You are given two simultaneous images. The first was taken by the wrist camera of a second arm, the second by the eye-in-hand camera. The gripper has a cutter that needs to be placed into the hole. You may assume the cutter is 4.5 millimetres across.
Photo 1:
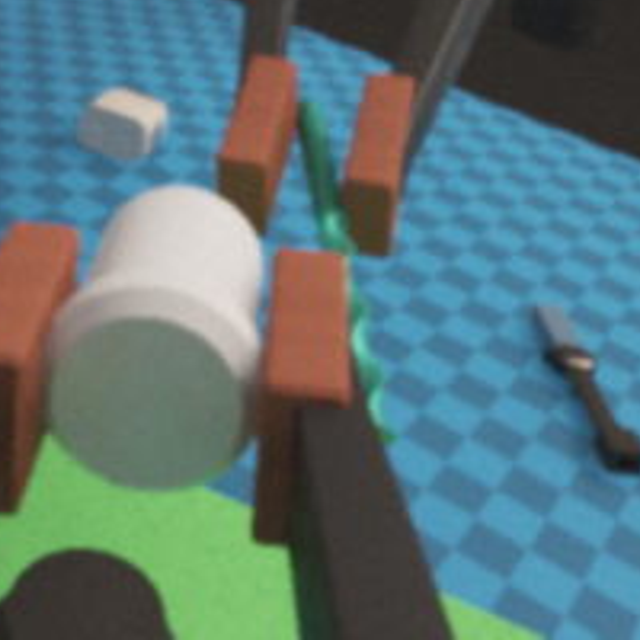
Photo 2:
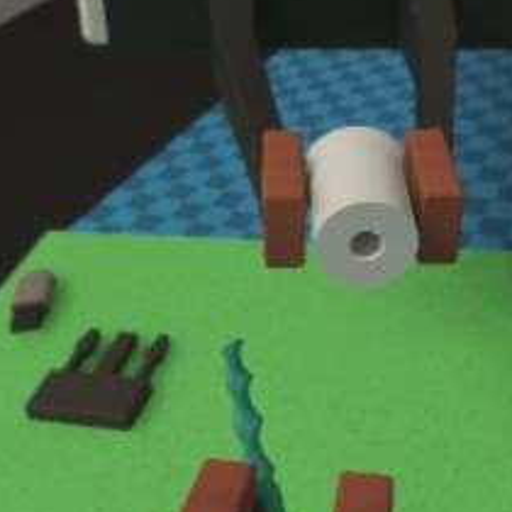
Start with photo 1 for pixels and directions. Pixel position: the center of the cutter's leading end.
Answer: (379, 433)

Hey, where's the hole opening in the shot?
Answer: (180, 263)

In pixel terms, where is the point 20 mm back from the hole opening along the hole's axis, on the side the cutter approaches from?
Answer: (200, 180)

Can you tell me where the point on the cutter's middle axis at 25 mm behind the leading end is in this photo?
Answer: (344, 280)

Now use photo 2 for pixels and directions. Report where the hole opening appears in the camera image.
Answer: (366, 245)

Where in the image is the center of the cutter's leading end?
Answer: (232, 346)

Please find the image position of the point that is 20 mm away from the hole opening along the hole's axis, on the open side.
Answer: (379, 325)

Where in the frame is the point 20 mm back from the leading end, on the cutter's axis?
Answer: (247, 417)

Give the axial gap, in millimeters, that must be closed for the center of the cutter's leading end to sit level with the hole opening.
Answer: 2.4 mm

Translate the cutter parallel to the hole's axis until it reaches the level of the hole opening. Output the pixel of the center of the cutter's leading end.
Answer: (232, 337)

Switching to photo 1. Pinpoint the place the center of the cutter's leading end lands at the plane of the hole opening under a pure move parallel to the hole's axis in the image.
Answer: (380, 448)

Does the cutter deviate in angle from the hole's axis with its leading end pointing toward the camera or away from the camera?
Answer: away

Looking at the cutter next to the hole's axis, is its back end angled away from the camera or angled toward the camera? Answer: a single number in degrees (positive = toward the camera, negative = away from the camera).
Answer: 9

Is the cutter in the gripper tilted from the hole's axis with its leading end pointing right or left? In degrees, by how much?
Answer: 9° right

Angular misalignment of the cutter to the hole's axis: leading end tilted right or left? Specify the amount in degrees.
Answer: 9° right

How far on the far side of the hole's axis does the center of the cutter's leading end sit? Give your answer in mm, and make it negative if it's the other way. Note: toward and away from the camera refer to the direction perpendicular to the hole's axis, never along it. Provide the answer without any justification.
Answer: 19.2

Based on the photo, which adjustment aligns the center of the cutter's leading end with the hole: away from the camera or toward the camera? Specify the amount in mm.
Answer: 19.2 mm toward

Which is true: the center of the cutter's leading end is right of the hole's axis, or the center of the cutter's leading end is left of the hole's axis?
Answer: right

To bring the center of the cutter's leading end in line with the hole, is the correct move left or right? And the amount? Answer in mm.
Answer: 22.4 mm left

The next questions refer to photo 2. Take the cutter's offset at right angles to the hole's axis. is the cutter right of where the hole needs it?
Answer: no

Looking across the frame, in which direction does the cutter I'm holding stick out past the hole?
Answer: To the left.
